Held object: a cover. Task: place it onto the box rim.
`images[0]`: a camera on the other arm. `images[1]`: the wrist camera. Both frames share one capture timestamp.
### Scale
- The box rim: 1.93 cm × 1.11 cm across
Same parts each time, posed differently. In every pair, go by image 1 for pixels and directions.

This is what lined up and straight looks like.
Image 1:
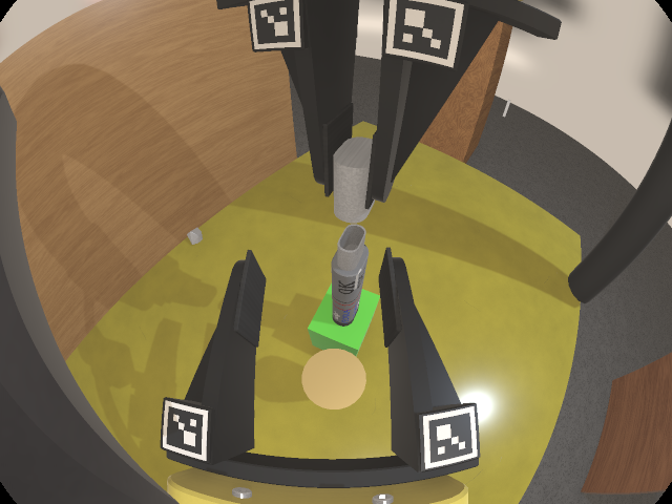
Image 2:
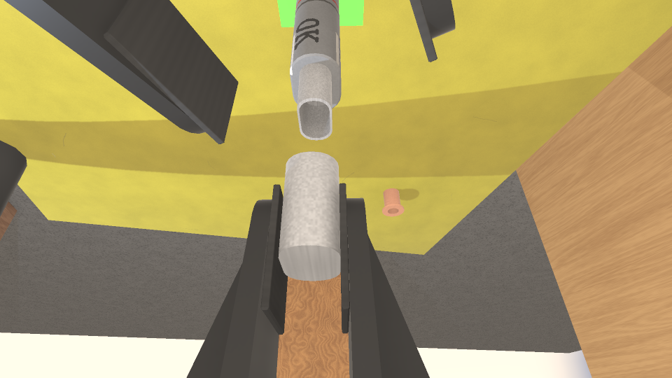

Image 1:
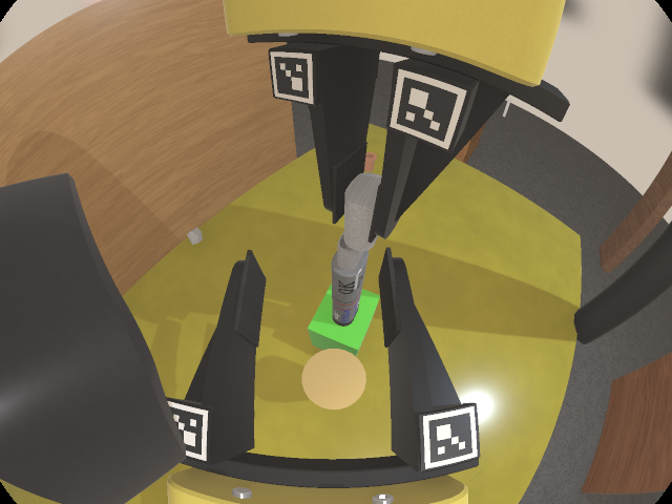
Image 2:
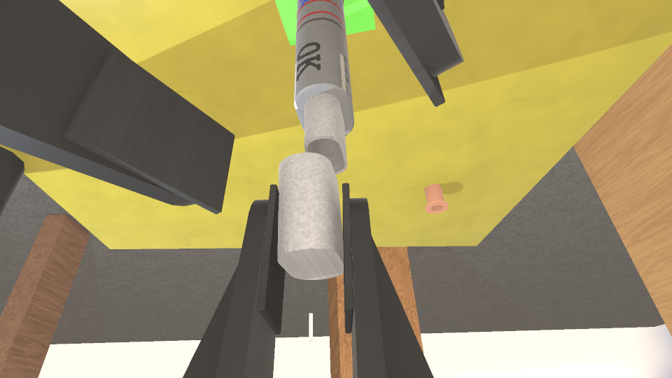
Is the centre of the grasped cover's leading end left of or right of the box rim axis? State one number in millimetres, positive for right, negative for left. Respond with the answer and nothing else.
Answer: 5
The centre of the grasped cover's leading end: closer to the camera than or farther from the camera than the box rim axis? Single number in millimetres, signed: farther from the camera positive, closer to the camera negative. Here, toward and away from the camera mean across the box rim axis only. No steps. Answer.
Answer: -1
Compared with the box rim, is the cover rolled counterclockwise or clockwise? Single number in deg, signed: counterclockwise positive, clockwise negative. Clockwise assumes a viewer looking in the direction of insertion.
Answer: 1
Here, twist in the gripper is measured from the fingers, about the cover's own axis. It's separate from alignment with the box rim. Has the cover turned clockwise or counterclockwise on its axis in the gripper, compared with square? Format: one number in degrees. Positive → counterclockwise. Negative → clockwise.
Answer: 10
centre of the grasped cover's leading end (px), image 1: (362, 233)
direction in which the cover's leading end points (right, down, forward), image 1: [0.01, 0.62, 0.78]

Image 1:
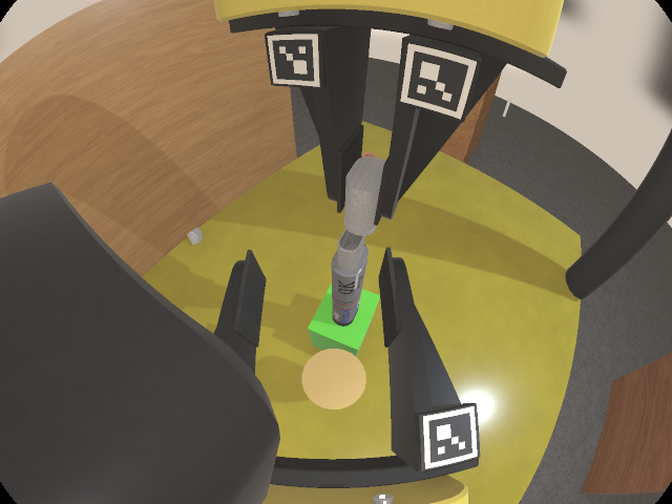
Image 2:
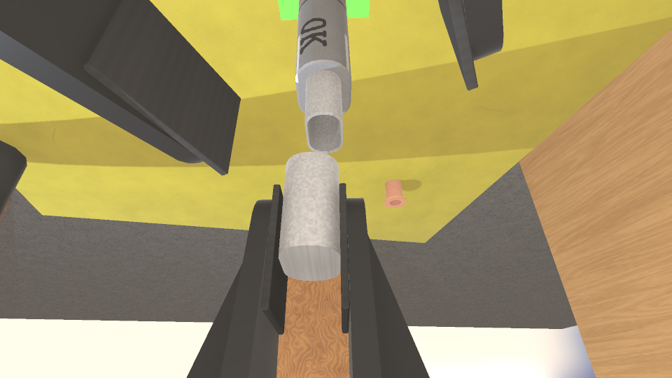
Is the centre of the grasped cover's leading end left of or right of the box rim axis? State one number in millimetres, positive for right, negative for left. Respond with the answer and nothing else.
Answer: 5
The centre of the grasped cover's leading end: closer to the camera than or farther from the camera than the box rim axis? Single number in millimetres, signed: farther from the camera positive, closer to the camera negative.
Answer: 3
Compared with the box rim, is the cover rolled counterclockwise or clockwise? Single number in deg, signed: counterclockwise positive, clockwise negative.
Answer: 0
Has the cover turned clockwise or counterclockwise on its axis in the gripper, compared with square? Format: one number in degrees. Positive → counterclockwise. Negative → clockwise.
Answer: 0
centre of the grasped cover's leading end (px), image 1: (363, 217)
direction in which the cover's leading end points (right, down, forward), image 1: [0.00, 0.55, 0.84]

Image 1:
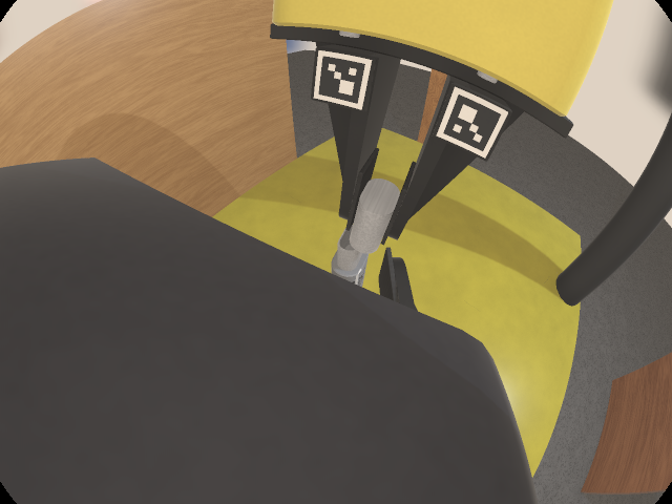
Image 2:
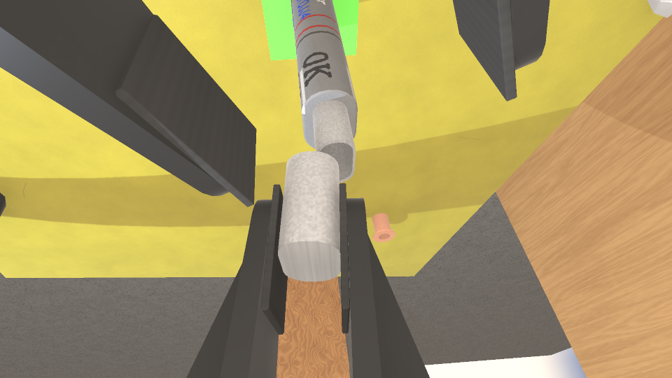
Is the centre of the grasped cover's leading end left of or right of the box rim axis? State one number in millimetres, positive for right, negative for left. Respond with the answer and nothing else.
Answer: 7
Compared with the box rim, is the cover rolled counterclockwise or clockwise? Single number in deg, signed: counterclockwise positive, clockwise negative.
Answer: 1
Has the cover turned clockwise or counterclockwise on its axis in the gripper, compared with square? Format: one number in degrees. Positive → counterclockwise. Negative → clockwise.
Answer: 0
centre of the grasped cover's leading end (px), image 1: (367, 235)
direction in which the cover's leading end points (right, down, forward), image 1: [-0.11, 0.56, 0.82]
